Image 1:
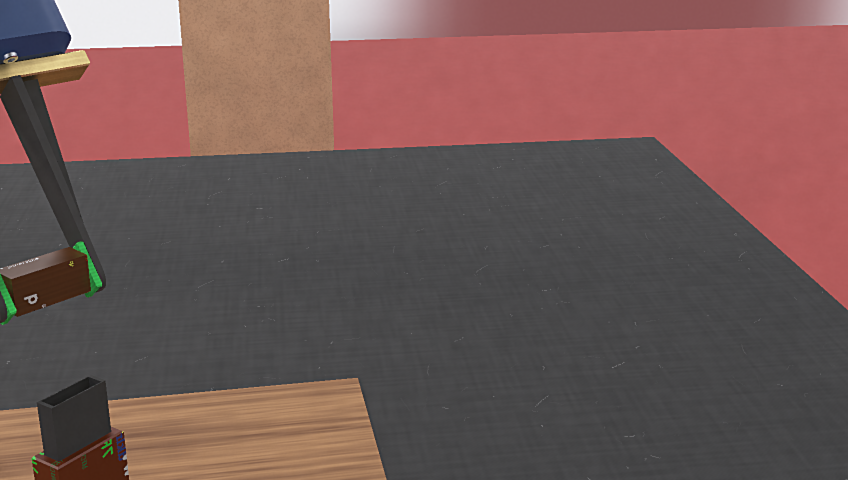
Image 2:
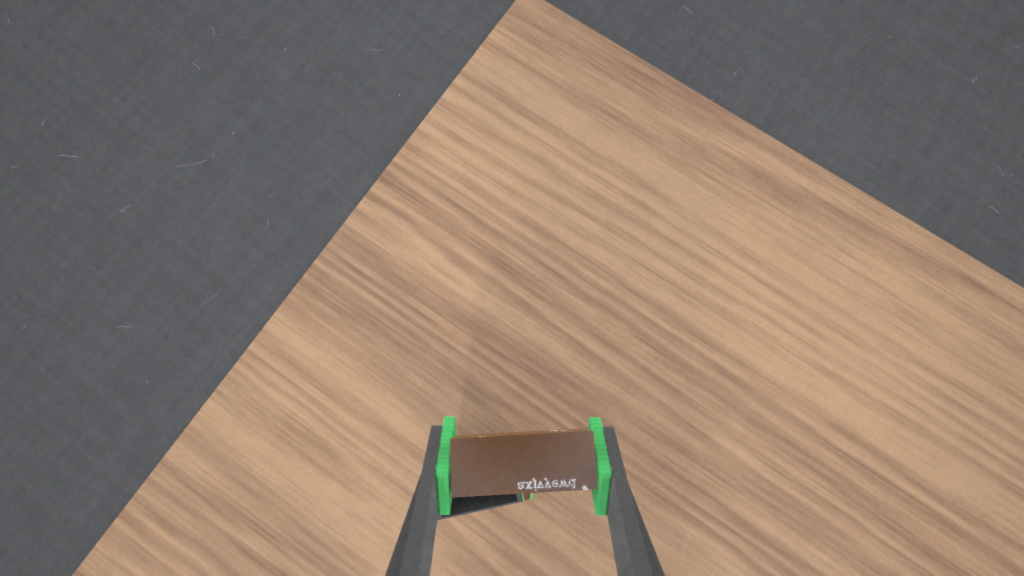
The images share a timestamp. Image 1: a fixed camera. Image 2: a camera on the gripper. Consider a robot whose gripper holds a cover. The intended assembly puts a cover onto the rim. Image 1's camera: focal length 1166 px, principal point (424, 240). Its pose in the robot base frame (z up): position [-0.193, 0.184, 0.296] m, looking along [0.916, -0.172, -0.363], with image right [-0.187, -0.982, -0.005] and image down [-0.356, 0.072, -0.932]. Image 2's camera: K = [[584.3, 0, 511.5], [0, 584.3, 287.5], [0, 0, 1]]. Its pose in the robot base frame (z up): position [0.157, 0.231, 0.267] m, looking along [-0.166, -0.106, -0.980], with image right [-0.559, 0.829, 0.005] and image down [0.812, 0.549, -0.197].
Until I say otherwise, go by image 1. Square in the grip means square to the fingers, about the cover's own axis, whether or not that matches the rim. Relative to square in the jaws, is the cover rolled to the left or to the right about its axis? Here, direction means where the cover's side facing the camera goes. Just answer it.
Right
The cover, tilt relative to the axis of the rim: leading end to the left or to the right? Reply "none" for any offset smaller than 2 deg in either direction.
none
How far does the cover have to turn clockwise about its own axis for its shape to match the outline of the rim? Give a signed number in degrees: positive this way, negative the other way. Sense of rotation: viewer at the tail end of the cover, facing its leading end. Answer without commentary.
-9
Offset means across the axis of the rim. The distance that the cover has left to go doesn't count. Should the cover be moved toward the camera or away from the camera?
away from the camera
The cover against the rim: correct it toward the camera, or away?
away
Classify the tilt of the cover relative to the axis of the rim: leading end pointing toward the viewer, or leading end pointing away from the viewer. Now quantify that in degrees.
0 deg
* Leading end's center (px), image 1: (46, 299)
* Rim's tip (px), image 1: (71, 391)
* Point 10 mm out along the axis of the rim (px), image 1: (68, 365)
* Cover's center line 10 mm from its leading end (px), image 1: (42, 270)
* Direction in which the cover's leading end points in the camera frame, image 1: [0.00, 0.93, 0.36]
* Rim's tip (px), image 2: (477, 496)
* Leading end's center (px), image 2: (521, 457)
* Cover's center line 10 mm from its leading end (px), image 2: (523, 462)
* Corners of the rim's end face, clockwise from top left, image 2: (431, 491), (517, 473), (523, 501), (436, 520)
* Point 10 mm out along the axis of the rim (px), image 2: (475, 502)
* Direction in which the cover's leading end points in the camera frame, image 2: [-0.01, 0.20, 0.98]
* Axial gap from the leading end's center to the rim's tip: 42.7 mm
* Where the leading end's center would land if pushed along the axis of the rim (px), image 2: (518, 444)
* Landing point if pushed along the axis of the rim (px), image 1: (61, 416)
